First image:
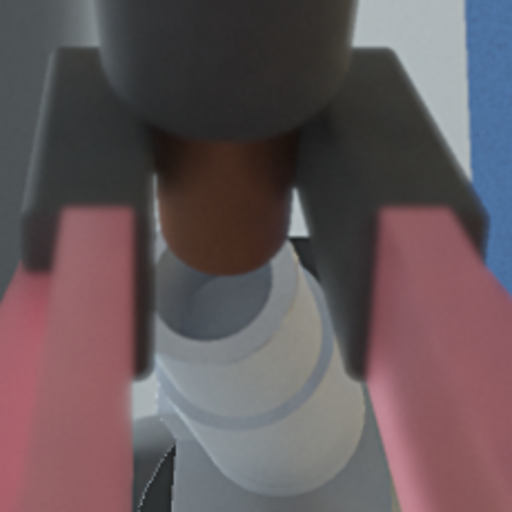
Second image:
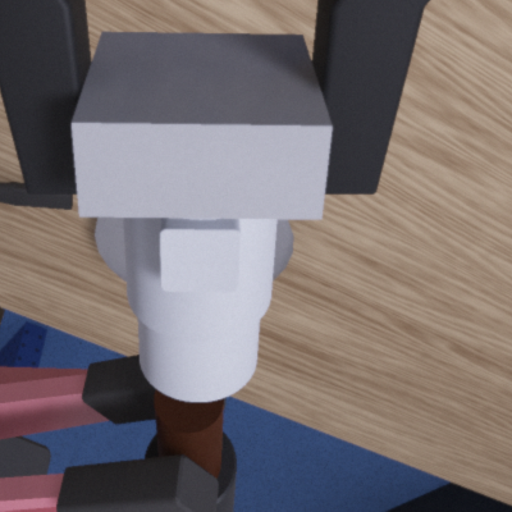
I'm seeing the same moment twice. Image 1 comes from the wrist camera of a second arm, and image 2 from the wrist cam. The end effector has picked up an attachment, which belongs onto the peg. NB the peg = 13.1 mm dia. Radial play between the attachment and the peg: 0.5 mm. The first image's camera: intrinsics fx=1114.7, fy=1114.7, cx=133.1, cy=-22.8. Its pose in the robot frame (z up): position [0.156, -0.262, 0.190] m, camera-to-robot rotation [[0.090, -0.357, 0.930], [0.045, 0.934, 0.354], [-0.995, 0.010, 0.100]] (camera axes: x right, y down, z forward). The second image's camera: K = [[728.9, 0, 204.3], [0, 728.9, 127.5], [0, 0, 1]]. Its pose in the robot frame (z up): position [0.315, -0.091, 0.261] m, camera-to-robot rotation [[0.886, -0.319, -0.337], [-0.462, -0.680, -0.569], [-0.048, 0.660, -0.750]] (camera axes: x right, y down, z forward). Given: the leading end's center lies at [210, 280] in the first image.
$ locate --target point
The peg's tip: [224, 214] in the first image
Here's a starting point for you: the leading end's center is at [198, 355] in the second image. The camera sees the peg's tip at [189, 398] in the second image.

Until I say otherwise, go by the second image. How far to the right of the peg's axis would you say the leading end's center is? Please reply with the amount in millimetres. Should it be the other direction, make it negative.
1.7
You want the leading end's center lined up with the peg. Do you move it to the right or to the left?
left
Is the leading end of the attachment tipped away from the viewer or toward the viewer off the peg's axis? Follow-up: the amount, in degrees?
13.6° toward
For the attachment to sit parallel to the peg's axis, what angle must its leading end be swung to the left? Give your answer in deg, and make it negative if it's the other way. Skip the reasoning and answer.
-0.9
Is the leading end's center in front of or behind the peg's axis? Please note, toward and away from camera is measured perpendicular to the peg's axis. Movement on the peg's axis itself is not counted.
in front
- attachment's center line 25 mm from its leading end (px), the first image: [258, 368]
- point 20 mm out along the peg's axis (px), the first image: [224, 303]
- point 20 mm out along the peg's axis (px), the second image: [187, 340]
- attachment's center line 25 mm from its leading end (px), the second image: [199, 236]
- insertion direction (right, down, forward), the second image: [0.00, 0.74, 0.68]
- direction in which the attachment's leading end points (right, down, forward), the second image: [-0.02, 0.87, 0.48]
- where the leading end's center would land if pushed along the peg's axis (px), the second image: [198, 406]
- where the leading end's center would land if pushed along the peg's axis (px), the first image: [209, 198]
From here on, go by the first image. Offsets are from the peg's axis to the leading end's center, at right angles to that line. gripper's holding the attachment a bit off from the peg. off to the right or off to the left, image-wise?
to the left
